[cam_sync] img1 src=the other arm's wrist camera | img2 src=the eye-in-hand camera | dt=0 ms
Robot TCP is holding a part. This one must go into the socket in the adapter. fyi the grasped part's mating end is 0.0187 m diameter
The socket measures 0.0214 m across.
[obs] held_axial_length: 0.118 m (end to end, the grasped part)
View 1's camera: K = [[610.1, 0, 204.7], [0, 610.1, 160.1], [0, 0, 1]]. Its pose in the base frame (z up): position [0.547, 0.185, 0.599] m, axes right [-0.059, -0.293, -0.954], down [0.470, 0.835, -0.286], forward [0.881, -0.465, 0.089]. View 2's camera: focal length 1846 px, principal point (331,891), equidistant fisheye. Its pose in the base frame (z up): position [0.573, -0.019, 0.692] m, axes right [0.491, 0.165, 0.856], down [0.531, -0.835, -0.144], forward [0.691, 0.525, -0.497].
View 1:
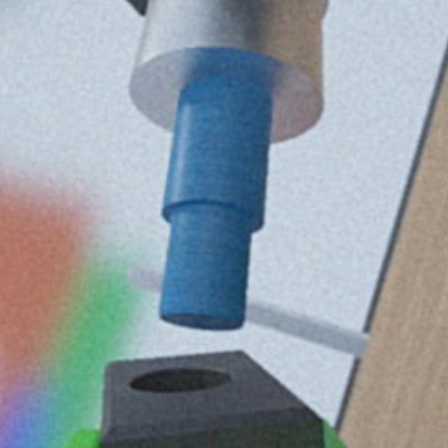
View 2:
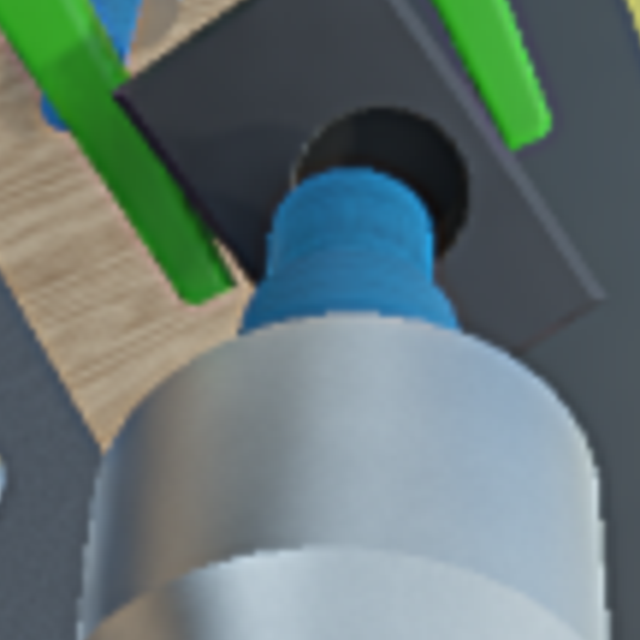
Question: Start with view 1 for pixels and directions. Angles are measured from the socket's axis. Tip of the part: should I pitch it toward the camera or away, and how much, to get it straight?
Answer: Away, 19°

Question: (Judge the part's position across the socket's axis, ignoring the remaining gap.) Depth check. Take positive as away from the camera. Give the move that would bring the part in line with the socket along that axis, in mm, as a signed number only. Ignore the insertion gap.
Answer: -1.5

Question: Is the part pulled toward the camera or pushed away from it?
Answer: pushed

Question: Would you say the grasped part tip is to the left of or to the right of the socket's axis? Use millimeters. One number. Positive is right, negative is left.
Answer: 4.8
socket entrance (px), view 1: (180,378)
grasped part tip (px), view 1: (200,322)
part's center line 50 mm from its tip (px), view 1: (223,118)
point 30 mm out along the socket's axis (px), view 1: (173,232)
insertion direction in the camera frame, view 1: [0.06, 0.99, -0.12]
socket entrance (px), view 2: (381,193)
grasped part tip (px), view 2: (351,235)
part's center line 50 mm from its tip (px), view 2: (344,496)
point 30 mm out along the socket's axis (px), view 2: (383,229)
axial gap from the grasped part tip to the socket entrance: 10.8 mm
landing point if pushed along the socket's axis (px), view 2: (352,222)
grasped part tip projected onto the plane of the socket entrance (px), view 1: (203,375)
